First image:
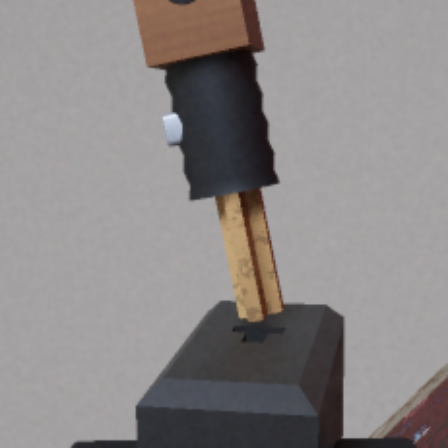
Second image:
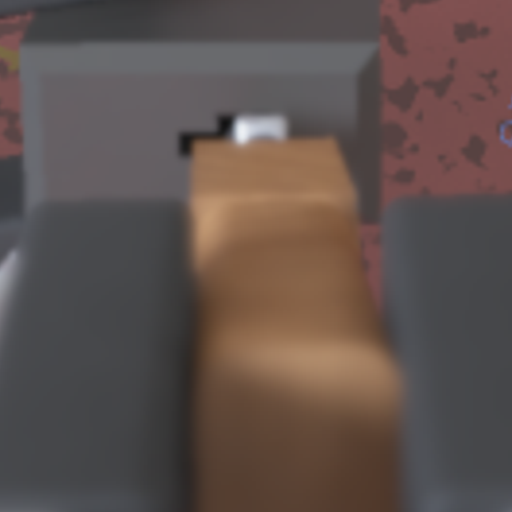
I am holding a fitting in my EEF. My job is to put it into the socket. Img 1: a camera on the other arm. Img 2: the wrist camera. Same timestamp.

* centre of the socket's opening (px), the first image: (256, 334)
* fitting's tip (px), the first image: (259, 316)
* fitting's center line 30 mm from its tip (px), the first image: (201, 23)
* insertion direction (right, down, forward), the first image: [0.00, 0.98, 0.22]
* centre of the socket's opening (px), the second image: (211, 144)
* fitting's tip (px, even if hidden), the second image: (254, 145)
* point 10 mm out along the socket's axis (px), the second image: (201, 195)
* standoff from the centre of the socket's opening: 0.8 mm
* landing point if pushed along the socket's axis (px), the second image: (254, 141)
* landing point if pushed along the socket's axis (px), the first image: (259, 324)
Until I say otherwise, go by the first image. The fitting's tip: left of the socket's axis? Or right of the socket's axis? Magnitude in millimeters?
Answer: right, 0.4 mm
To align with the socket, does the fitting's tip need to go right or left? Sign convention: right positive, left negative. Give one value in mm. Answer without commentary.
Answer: -0.4
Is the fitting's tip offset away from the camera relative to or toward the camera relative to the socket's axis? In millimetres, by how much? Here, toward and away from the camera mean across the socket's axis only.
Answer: away, 3.5 mm
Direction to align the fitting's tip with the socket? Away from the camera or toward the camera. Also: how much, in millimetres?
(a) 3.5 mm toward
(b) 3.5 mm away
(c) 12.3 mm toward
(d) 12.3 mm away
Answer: a
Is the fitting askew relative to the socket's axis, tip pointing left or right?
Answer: right
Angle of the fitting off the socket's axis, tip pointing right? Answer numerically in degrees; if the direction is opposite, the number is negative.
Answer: 11
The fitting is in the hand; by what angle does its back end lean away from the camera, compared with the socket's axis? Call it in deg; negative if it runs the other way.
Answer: 6
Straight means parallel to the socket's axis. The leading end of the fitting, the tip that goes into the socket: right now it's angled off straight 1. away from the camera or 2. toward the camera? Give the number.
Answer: 2
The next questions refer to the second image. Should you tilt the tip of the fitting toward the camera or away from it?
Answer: toward
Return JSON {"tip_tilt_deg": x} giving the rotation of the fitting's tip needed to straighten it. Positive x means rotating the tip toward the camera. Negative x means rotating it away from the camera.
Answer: {"tip_tilt_deg": 12}
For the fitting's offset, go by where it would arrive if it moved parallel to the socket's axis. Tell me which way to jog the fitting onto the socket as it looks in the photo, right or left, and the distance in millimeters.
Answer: Left, 3.4 millimeters
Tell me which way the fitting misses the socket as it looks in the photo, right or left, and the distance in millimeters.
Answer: Right, 3.4 millimeters
